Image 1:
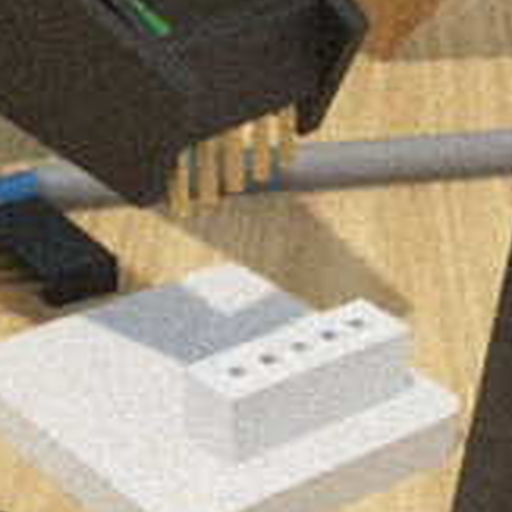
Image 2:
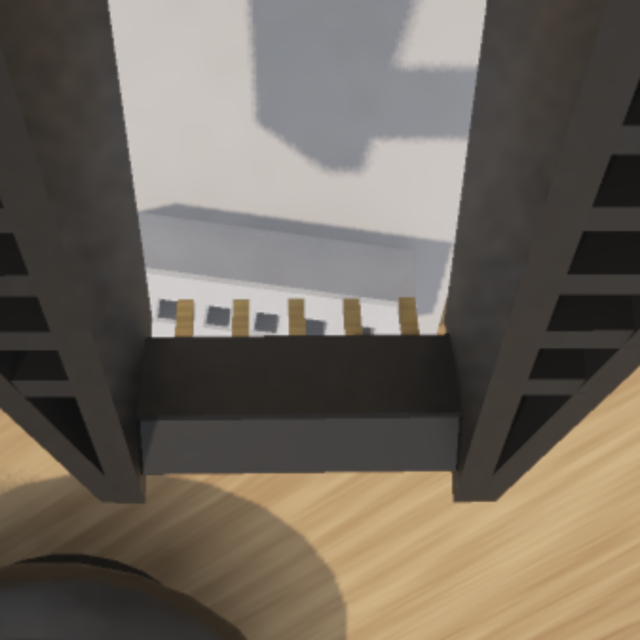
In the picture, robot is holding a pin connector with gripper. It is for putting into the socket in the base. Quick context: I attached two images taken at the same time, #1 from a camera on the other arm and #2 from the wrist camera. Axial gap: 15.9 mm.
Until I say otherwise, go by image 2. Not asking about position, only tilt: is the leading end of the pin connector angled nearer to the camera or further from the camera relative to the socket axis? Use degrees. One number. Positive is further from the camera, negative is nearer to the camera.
4
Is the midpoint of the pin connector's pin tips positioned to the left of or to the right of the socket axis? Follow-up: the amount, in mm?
Right, 3 mm
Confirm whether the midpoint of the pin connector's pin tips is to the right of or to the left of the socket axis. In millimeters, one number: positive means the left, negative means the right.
-3
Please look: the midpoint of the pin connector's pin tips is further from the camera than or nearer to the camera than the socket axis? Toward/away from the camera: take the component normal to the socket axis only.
Nearer
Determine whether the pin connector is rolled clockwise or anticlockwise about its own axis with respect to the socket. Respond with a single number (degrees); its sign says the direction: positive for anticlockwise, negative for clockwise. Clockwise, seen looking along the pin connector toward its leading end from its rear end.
10
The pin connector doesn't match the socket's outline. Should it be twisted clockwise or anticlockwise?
clockwise
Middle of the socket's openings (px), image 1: (299, 345)
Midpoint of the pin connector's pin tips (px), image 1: (235, 189)
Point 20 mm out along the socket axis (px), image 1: (306, 200)
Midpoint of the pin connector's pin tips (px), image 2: (296, 305)
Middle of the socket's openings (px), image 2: (266, 324)
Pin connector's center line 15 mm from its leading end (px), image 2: (298, 399)
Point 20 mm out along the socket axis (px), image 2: (264, 450)
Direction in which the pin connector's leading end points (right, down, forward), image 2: [-0.02, -0.57, 0.82]
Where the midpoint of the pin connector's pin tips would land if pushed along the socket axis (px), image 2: (296, 210)
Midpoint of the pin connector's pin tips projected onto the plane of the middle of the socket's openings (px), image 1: (233, 300)
